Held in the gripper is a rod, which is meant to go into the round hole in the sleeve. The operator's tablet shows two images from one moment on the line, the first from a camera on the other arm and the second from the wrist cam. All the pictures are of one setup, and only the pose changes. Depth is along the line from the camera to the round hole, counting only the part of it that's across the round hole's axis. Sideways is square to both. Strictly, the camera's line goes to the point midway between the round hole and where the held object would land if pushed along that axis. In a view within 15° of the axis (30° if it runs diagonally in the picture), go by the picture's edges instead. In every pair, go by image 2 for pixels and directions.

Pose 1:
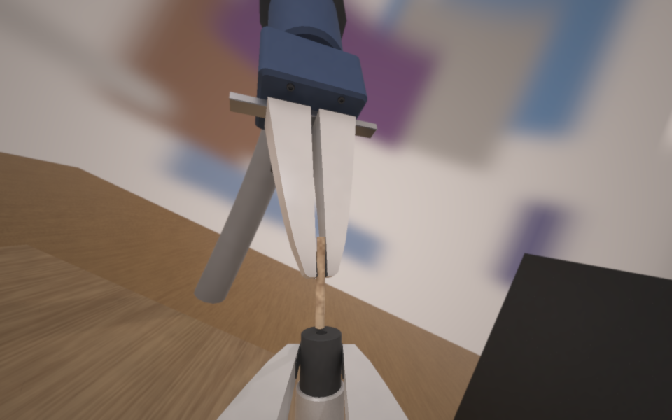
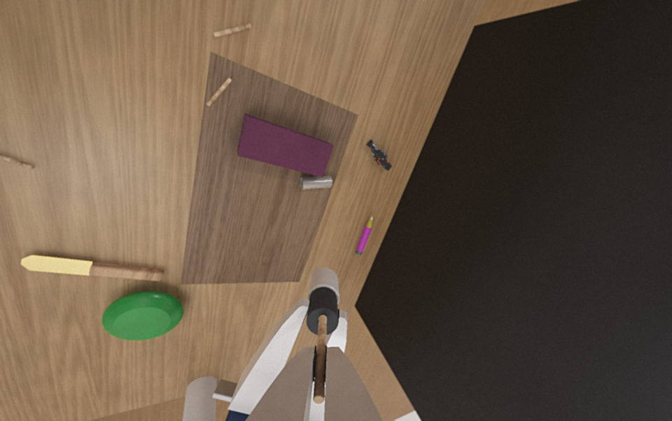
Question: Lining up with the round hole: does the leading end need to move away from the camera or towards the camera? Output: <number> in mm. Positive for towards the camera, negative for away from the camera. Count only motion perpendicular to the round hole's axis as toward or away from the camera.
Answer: -3.8

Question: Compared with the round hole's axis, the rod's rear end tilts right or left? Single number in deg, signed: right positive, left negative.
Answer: -1

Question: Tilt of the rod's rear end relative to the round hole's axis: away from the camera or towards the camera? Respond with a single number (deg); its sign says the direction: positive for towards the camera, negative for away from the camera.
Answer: -2

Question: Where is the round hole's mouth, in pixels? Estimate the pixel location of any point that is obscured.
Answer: x=322, y=322

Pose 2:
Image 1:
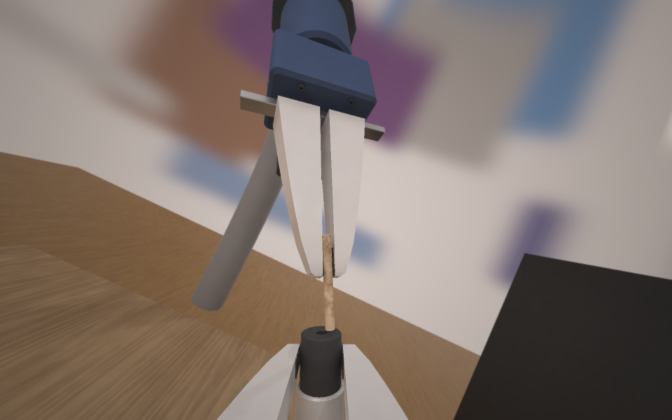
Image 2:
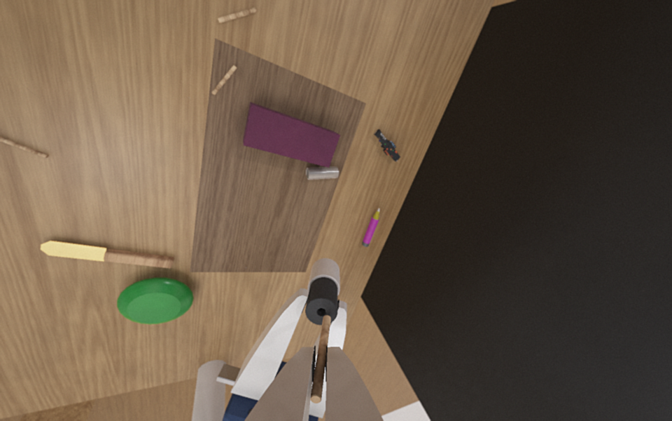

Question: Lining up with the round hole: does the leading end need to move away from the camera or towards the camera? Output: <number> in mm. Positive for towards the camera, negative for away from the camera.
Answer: 2.5

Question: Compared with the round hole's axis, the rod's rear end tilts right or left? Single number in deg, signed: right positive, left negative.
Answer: -3

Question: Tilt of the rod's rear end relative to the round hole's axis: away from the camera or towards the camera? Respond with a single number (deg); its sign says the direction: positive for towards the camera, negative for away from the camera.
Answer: 0

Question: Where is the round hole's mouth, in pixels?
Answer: x=321, y=312

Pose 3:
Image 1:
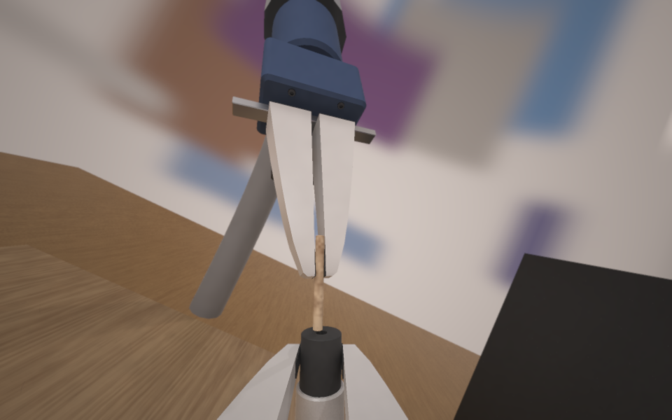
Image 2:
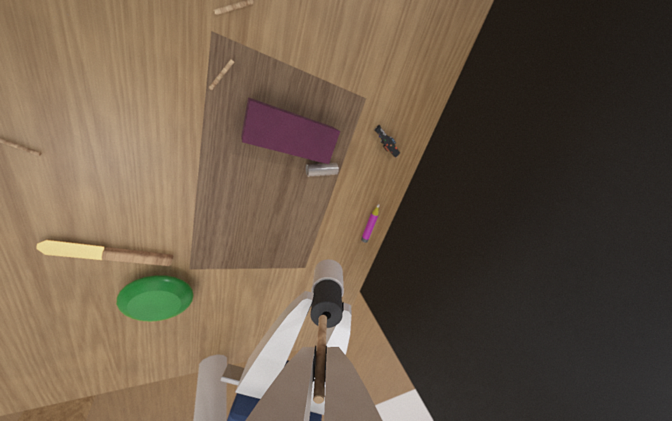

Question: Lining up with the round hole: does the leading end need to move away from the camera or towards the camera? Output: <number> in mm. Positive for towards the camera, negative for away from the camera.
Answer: 0.7

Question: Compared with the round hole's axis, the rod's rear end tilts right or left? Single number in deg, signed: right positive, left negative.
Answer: 1

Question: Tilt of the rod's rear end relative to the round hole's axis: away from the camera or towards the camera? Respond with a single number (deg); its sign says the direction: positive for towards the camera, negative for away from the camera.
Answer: 2

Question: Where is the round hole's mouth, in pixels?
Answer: x=326, y=315

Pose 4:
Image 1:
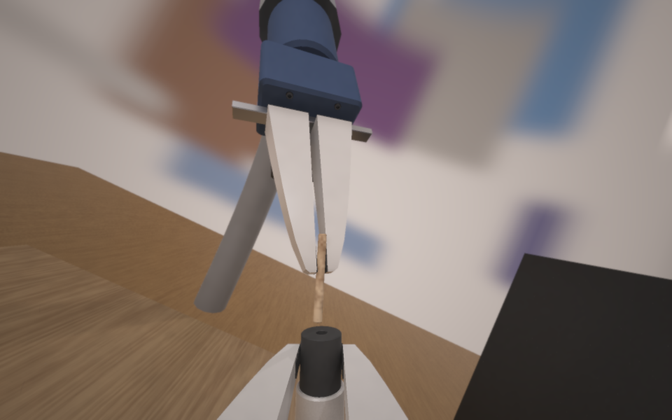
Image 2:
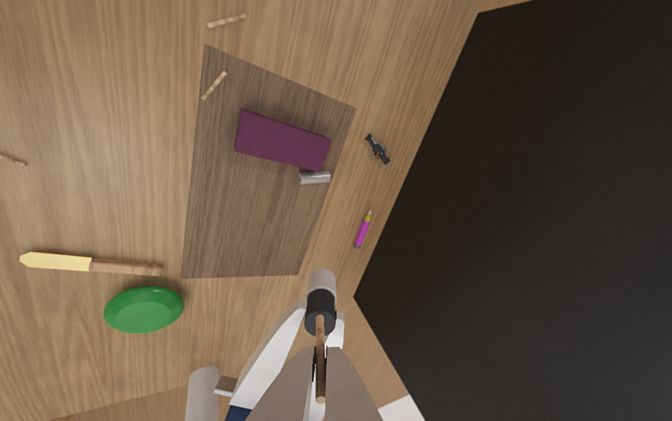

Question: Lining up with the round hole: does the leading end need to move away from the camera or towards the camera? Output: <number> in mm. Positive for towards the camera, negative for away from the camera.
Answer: -7.5

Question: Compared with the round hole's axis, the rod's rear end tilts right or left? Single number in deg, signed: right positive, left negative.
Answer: 2

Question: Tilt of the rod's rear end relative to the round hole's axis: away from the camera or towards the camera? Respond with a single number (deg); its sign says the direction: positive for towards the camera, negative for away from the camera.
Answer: 0

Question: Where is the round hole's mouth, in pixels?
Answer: x=320, y=324

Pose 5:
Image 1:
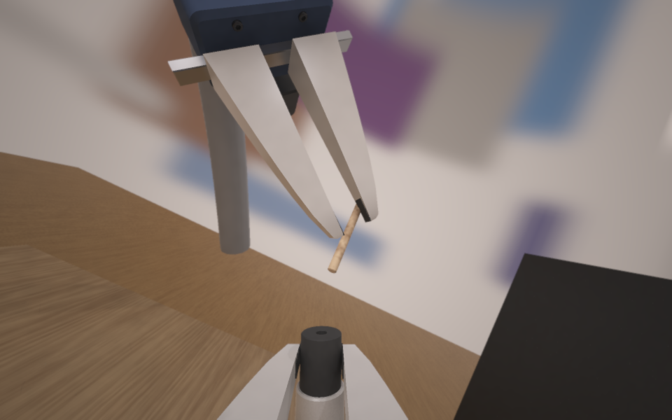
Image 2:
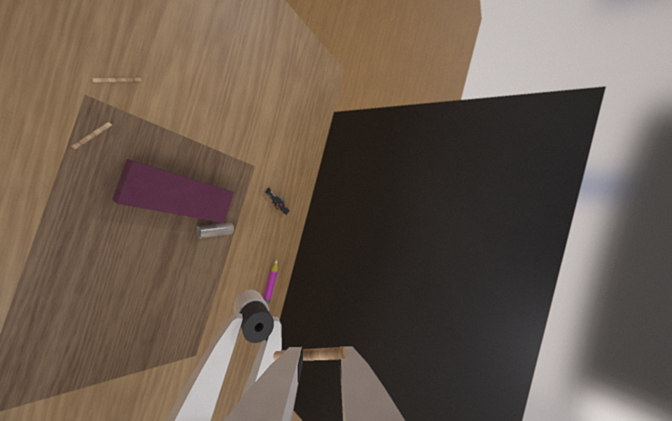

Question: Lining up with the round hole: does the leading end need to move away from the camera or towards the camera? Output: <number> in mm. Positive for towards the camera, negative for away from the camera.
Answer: 5.2

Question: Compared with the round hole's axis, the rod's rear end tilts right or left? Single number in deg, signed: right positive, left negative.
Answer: 34

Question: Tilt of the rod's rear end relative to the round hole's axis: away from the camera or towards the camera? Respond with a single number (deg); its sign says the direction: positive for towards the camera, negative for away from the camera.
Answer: 7

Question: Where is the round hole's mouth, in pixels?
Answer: x=259, y=327
